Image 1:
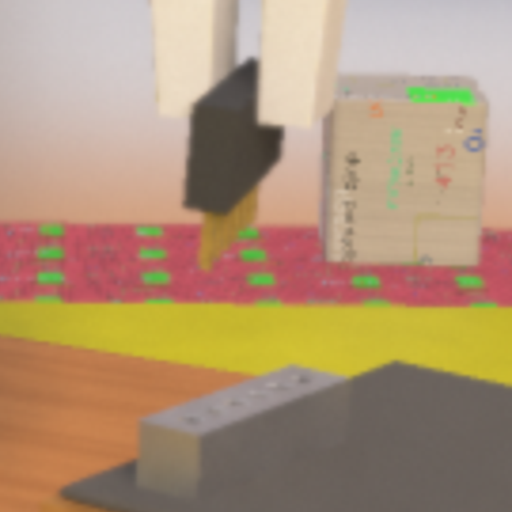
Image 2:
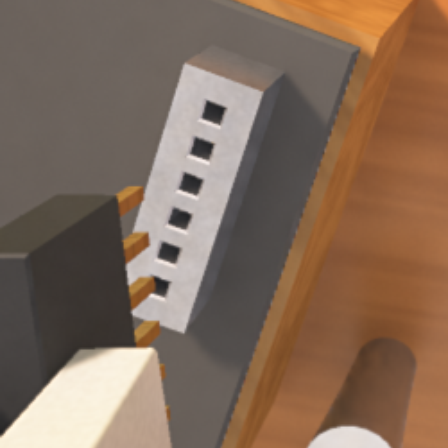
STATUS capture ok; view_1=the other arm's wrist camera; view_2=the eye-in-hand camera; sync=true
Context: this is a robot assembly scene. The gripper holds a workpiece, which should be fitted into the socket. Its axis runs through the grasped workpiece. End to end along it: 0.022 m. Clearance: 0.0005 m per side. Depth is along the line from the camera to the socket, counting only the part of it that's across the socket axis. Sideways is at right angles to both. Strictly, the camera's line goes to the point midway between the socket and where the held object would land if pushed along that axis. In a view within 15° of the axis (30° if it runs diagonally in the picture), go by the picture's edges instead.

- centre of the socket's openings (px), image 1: [247, 398]
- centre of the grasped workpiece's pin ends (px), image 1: [228, 244]
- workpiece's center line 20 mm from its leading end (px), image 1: [242, 97]
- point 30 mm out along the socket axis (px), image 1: [254, 179]
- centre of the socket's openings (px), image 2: [184, 202]
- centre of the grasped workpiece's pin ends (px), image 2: [150, 305]
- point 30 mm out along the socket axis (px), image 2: [61, 327]
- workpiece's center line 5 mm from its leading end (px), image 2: [125, 328]
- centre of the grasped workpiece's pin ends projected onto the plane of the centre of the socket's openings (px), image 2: [218, 224]
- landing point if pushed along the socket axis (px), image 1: [224, 389]
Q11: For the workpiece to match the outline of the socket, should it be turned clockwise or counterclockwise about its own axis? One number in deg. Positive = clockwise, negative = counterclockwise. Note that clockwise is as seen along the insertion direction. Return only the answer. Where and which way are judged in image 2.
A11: 23
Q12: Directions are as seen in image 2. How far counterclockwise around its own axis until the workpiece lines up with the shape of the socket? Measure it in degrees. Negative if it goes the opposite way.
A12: -23
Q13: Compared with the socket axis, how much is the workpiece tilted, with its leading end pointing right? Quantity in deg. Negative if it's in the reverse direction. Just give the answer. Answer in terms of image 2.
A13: 5
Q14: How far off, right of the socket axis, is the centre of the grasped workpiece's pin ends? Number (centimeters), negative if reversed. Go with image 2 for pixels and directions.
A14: 0.51
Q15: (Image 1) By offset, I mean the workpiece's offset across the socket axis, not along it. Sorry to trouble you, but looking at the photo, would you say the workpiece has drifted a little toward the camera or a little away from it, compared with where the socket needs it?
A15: away
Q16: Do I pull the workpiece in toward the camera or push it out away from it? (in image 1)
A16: Pull it in toward the camera, 3.9 mm.
